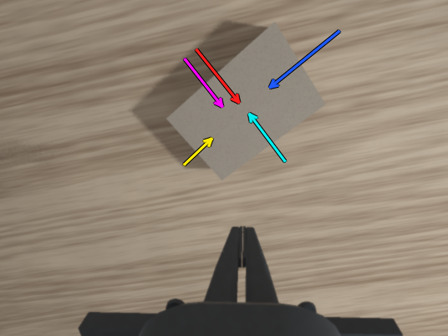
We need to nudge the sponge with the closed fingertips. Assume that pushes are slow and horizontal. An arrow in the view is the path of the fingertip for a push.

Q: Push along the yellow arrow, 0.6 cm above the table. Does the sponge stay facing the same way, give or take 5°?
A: Yes.
